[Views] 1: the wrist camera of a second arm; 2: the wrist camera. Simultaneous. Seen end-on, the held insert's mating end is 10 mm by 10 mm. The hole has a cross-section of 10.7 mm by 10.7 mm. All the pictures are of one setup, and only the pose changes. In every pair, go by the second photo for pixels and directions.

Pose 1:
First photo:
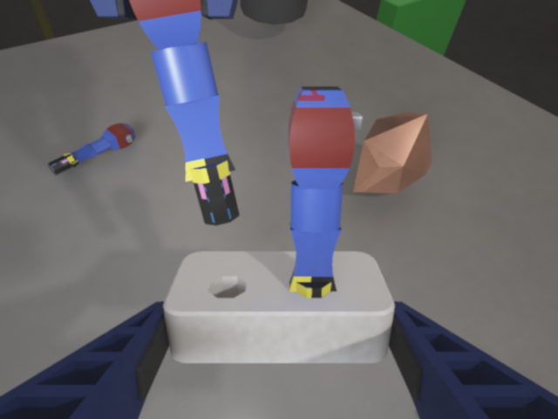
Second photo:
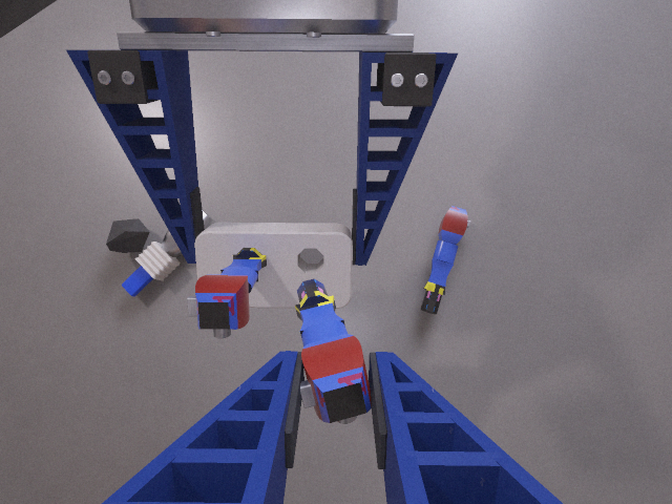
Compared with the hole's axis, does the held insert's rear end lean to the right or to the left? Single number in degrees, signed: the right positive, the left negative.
9.8
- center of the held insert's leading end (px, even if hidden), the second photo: (311, 291)
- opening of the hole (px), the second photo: (310, 260)
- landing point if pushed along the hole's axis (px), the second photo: (313, 274)
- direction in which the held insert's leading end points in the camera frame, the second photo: [-0.16, -0.28, 0.94]

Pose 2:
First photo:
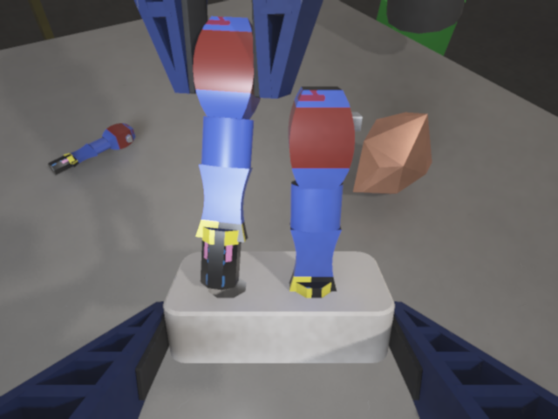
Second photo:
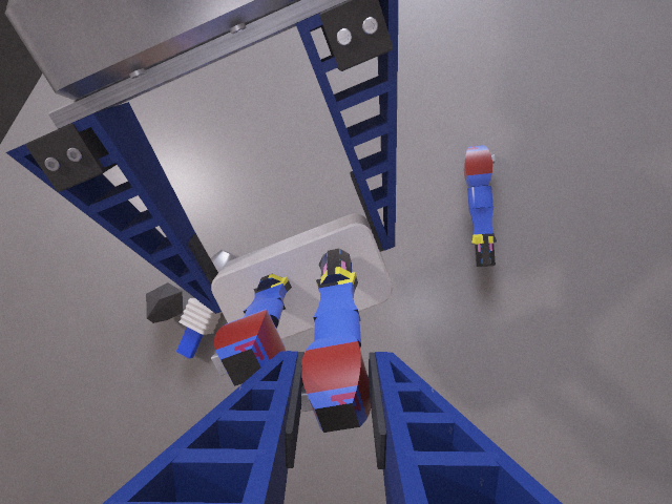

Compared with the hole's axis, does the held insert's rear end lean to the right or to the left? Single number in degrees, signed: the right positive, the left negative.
0.7
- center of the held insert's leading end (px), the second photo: (336, 260)
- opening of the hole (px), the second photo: (334, 264)
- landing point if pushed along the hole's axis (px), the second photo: (336, 257)
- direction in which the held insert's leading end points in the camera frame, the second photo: [0.00, -0.51, 0.86]

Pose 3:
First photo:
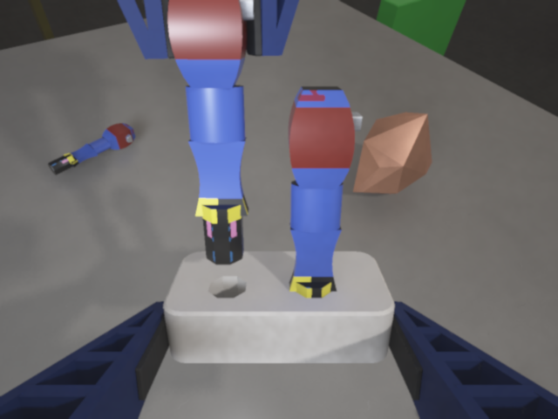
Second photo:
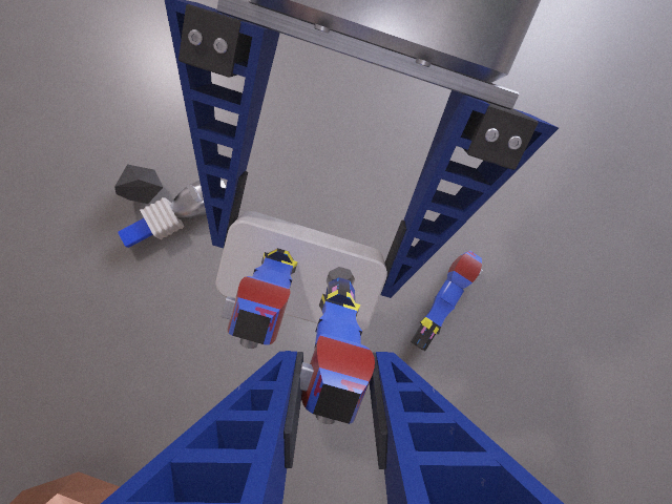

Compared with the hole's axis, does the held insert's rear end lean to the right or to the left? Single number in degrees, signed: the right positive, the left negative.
0.0
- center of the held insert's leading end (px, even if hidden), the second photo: (340, 290)
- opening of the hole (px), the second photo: (340, 280)
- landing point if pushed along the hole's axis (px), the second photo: (340, 280)
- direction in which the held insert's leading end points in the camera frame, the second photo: [0.02, -0.29, 0.96]

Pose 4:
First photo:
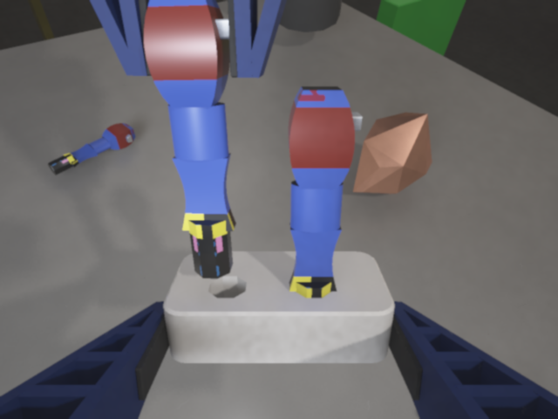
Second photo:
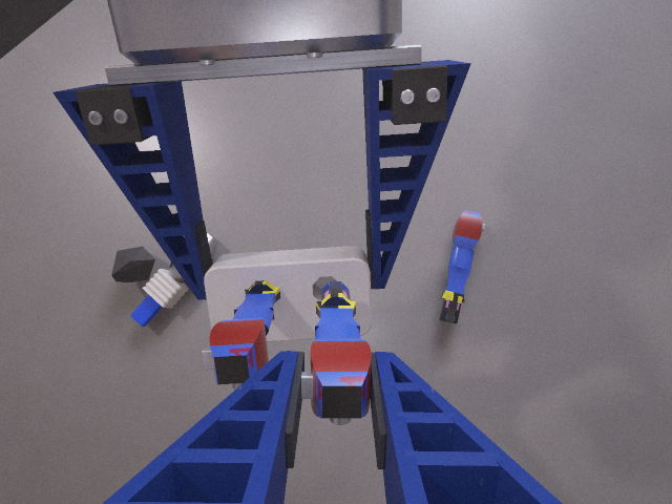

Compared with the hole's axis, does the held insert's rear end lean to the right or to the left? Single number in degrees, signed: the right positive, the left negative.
1.1
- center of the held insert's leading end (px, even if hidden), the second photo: (335, 293)
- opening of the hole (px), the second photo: (326, 289)
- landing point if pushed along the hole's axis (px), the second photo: (335, 287)
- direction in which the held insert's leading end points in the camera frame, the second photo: [-0.02, -0.27, 0.96]
